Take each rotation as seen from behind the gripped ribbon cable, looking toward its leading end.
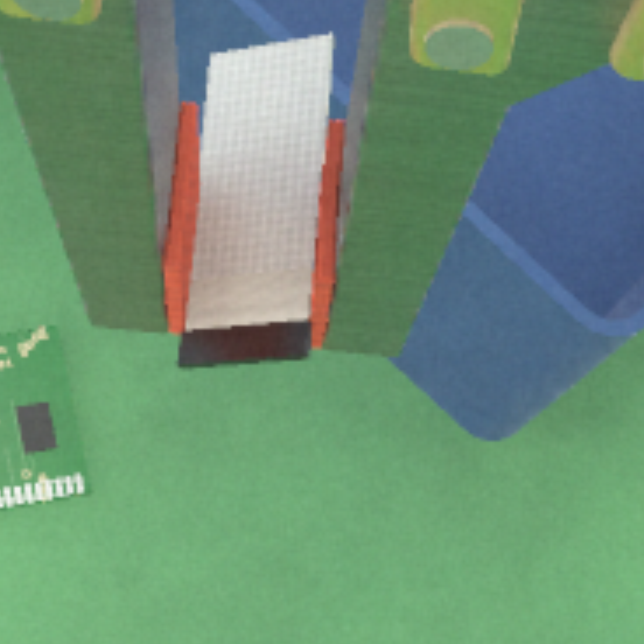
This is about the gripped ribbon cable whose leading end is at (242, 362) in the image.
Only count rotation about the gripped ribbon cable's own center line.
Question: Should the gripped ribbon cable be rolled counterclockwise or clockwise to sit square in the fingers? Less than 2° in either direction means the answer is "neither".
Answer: Counterclockwise

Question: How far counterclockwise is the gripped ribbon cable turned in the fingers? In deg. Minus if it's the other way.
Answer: -25
